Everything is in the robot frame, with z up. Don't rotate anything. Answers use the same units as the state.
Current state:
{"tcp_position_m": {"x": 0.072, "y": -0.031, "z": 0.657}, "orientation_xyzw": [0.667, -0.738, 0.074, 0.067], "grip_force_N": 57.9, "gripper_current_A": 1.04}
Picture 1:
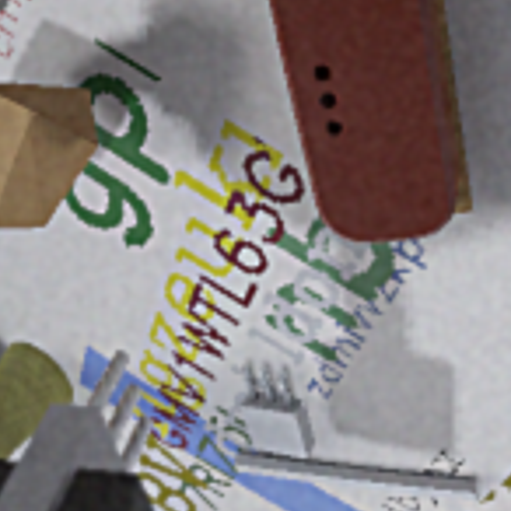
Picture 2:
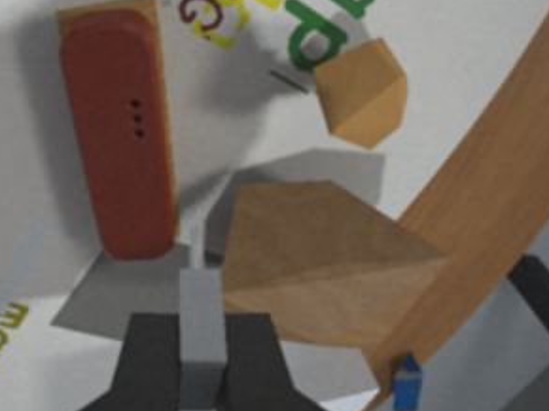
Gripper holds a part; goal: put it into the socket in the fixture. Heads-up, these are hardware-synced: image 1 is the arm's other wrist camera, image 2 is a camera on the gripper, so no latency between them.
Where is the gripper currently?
{"x": 0.072, "y": -0.031, "z": 0.657}
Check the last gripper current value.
1.04 A
